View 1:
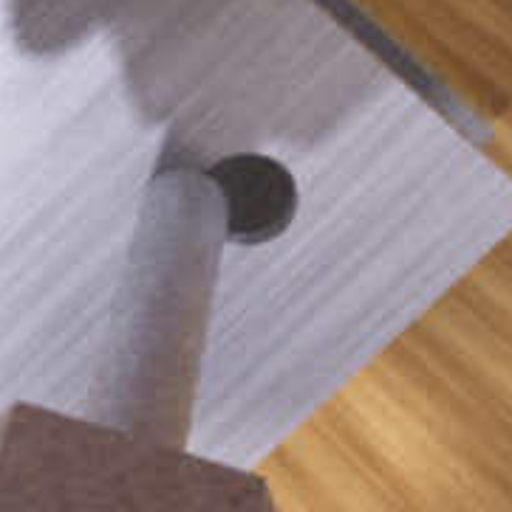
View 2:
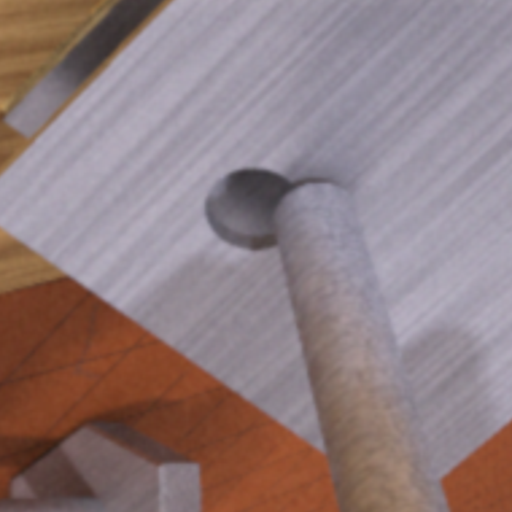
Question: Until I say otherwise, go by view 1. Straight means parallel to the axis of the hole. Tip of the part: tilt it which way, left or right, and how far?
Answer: 11° to the left
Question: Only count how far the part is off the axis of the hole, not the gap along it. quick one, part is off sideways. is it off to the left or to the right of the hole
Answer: to the left
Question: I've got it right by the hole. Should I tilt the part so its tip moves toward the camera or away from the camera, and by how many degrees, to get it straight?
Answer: Tip toward the camera, 3°
